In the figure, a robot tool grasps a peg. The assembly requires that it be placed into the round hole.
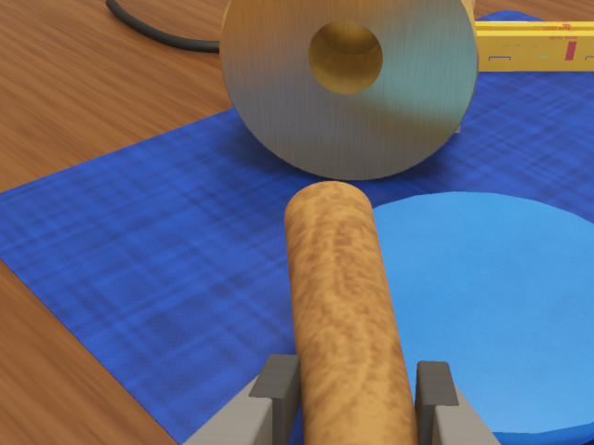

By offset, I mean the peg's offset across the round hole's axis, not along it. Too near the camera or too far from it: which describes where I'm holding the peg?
Too far from it.

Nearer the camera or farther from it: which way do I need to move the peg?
Nearer the camera.

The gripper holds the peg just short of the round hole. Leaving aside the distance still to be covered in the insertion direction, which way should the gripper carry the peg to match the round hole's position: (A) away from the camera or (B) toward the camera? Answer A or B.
B

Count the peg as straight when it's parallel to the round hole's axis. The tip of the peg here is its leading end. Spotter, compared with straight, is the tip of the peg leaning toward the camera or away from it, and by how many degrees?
Toward the camera, 4°

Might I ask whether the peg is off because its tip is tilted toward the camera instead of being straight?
Yes

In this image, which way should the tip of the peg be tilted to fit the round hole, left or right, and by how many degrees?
Right, 11 degrees

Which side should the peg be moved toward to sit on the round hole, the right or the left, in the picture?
left
